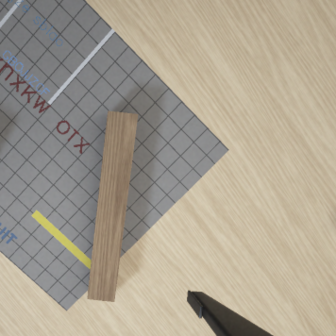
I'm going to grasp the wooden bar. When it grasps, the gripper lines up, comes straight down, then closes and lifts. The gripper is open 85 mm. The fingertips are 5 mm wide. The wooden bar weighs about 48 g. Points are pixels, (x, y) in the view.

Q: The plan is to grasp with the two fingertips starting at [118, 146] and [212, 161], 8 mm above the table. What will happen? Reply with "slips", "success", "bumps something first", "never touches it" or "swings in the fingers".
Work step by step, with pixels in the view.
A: Way in: a finger hits the wooden bar at [118, 148].
Answer: bumps something first
